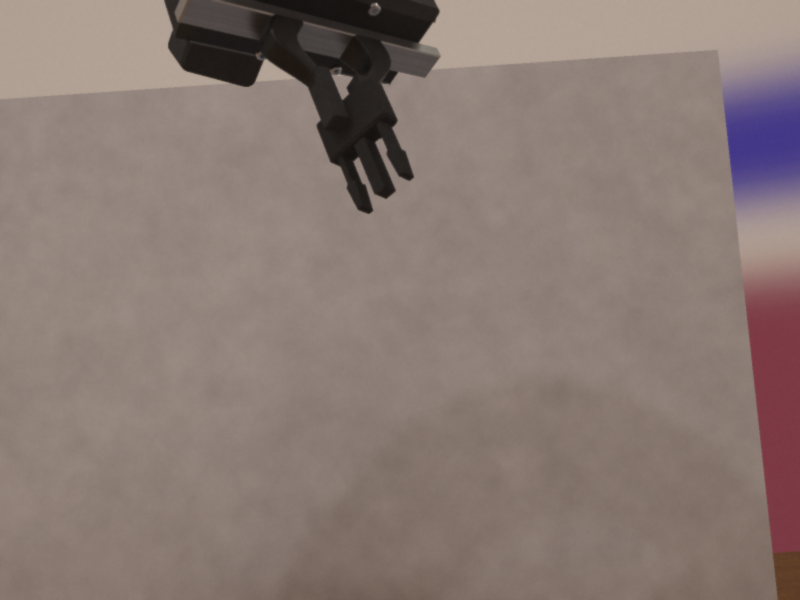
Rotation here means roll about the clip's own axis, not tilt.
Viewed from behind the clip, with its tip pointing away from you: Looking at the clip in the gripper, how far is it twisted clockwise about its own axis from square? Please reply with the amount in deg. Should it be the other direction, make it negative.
-16.7
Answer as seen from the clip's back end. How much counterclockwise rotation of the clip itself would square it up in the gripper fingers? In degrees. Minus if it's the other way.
-16.7
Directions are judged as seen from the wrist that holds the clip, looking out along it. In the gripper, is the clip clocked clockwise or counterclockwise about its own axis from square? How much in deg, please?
counterclockwise, 16.7°
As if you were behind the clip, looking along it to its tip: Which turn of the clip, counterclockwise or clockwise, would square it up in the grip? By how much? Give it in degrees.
clockwise, 16.7°
